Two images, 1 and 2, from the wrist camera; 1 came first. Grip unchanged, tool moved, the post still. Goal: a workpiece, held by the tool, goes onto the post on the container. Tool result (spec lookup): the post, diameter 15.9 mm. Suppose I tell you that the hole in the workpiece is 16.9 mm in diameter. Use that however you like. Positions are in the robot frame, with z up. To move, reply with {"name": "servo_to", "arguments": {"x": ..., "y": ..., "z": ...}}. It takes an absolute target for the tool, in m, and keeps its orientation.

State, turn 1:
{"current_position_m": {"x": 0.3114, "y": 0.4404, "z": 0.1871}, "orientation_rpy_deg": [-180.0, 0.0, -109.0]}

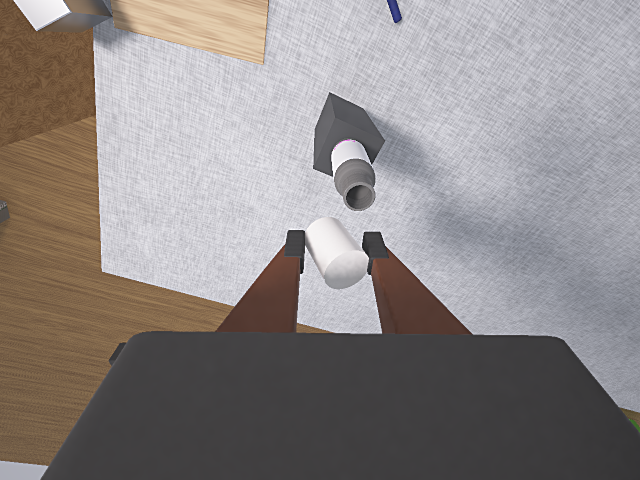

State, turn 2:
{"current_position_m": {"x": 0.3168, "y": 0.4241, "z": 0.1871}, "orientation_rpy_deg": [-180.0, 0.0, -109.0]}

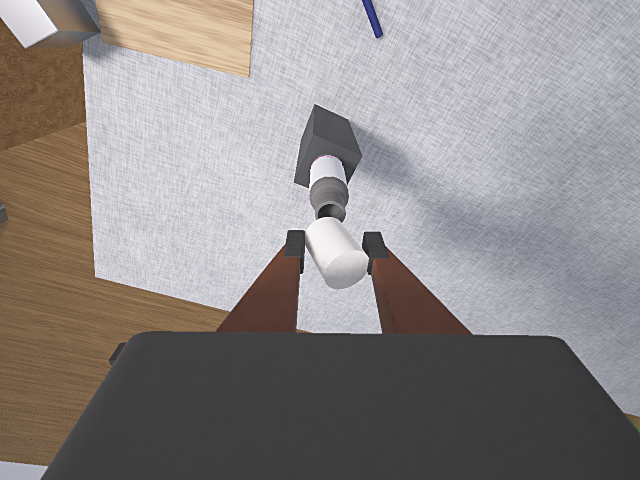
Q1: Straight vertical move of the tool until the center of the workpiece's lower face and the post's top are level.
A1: {"name": "servo_to", "arguments": {"x": 0.3168, "y": 0.4241, "z": 0.1719}}
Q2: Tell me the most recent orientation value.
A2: [-180.0, 0.0, -109.0]
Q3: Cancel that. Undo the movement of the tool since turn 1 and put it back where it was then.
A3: {"name": "servo_to", "arguments": {"x": 0.3114, "y": 0.4404, "z": 0.1871}}
